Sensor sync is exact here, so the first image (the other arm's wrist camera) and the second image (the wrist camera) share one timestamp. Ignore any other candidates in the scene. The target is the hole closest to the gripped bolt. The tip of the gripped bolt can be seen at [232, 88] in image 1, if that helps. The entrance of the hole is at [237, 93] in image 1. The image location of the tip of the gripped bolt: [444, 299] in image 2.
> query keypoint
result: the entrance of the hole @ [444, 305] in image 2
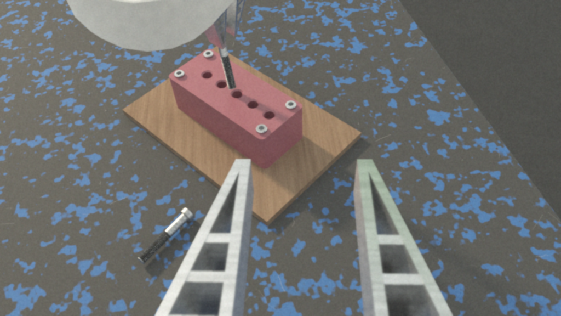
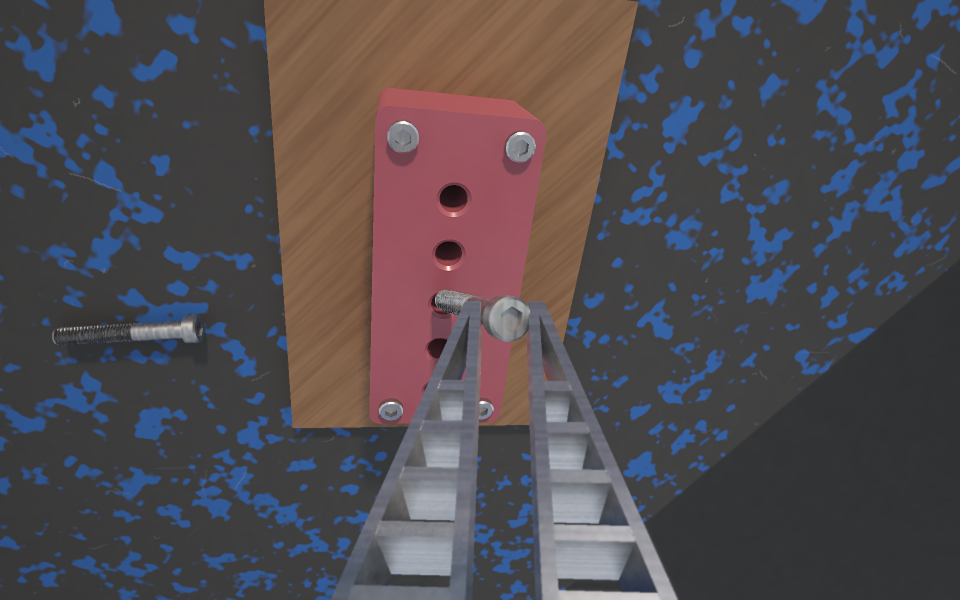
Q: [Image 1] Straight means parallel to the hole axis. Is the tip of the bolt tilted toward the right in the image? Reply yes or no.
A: yes
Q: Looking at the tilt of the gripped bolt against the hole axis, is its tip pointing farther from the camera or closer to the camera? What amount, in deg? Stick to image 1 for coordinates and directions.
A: 26 degrees closer
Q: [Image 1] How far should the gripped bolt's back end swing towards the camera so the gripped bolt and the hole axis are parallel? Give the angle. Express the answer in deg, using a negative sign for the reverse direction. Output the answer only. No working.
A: +26
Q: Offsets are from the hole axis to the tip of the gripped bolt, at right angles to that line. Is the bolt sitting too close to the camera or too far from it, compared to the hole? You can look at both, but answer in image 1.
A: Too far
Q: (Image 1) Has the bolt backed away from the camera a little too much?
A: Yes
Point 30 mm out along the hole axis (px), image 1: [231, 52]
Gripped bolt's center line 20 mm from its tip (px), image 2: [476, 309]
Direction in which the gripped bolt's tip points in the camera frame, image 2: [-0.37, -0.09, 0.92]
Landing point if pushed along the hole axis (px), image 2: [443, 294]
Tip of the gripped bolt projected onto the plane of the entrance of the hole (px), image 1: [233, 91]
